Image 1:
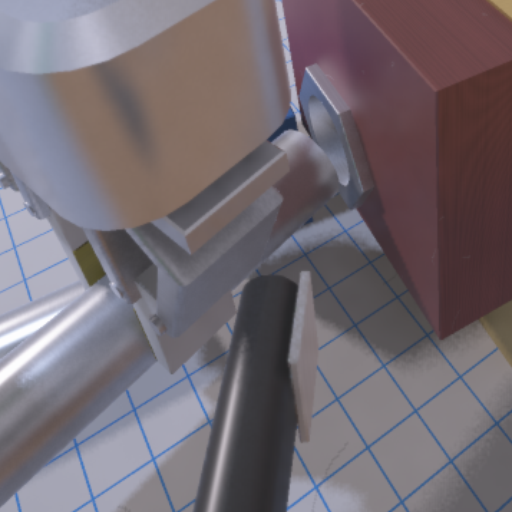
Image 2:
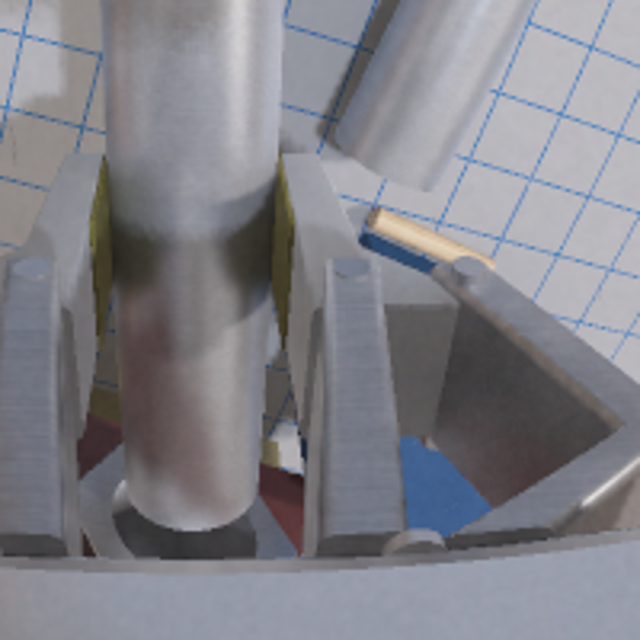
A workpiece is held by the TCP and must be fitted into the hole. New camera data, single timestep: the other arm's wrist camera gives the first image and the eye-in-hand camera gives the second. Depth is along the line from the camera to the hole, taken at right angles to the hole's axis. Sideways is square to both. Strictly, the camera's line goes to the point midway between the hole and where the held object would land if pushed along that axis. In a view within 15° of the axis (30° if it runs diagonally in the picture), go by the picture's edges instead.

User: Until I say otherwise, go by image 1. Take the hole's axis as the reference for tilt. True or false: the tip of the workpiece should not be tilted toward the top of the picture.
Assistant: True
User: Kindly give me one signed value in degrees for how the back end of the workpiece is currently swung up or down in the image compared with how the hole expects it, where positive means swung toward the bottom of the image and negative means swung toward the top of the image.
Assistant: +16°
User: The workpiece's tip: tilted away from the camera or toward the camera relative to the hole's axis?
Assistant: away
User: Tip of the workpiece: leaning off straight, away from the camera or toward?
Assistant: Away
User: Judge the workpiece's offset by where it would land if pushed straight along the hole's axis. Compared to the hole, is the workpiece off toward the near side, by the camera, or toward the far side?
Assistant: Toward the far side, 2 mm.
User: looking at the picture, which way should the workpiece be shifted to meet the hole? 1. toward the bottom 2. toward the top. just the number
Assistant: 2
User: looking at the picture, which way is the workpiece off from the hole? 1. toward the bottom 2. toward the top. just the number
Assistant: 1
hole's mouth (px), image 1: (328, 140)
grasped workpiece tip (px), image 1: (309, 163)
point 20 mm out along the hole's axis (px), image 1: (273, 163)
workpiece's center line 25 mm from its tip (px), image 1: (254, 211)
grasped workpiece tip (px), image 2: (191, 481)
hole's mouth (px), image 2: (186, 524)
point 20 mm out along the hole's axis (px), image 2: (224, 464)
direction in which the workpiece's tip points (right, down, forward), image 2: [0.00, 0.89, 0.46]
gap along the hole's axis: 8 mm
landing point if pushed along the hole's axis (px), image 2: (177, 505)
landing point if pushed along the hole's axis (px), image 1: (331, 153)
